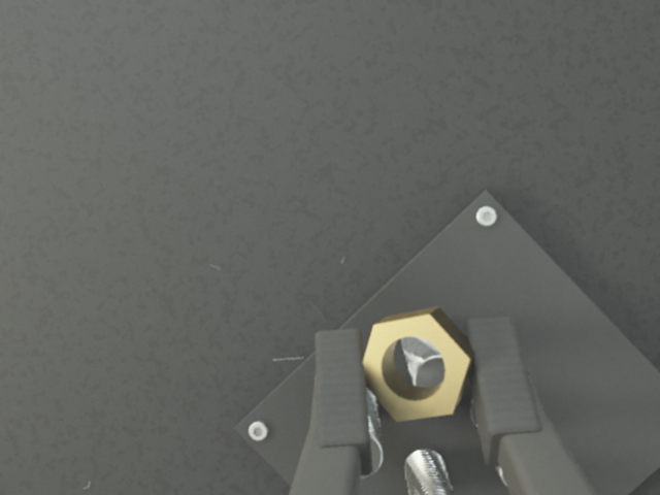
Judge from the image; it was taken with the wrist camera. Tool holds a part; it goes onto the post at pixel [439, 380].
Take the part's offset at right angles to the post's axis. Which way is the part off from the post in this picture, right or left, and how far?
Left, 5.2 mm
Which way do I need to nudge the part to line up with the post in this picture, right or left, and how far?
Right, 5.2 mm
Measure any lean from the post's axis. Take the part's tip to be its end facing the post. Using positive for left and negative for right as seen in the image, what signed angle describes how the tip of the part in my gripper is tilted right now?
-17°
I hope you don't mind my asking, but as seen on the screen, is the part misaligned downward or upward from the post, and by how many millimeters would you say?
Upward, 9.2 mm
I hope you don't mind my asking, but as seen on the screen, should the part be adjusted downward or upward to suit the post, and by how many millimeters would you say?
Downward, 9.2 mm
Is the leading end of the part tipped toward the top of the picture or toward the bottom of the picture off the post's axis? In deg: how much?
0°
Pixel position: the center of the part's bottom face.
(423, 357)
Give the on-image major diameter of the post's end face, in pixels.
51 px
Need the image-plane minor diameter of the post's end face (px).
49 px
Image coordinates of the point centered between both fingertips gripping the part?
(413, 341)
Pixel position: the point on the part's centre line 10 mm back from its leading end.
(412, 368)
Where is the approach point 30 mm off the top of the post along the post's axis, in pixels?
(458, 424)
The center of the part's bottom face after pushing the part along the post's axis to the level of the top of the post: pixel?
(416, 340)
